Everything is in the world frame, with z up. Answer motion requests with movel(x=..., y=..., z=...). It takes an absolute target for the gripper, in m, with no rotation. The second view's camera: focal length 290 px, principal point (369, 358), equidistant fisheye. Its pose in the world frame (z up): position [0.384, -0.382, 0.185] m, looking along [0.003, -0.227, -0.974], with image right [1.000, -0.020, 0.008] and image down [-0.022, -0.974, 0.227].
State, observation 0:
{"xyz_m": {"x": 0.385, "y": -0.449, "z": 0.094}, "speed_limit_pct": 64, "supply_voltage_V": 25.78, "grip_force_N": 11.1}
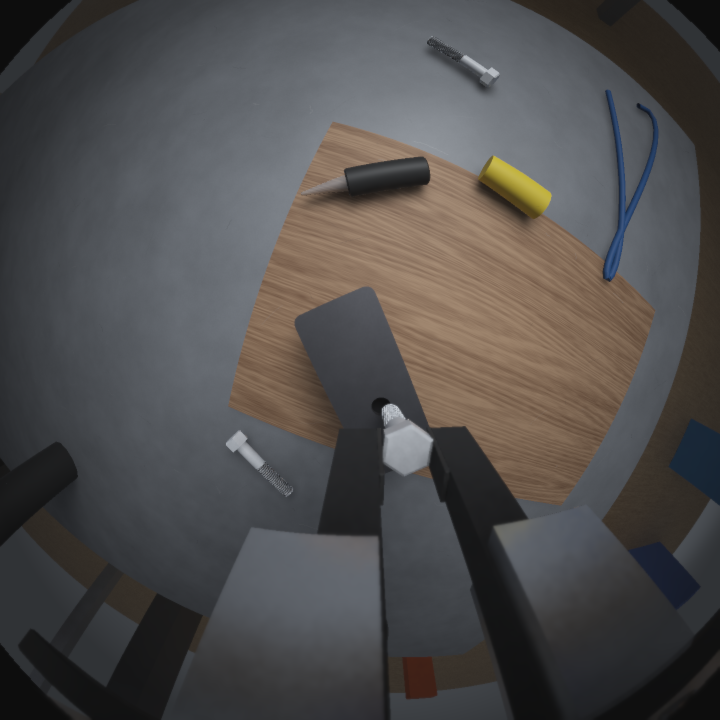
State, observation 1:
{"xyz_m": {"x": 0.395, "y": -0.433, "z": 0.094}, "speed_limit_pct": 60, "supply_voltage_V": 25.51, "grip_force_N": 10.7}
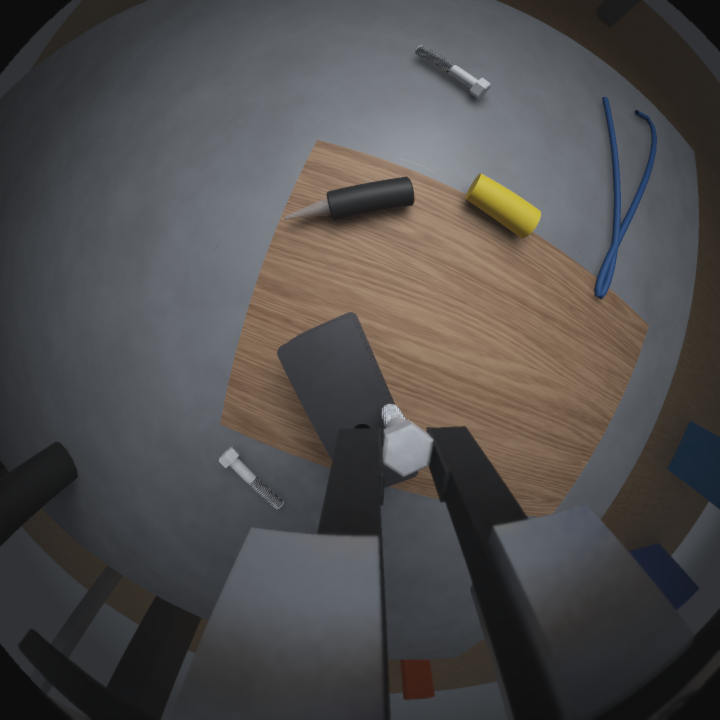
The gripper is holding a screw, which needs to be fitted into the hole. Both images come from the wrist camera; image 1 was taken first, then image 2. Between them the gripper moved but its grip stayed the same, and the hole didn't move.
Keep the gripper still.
movel(x=0.395, y=-0.433, z=0.094)
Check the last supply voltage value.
25.51 V
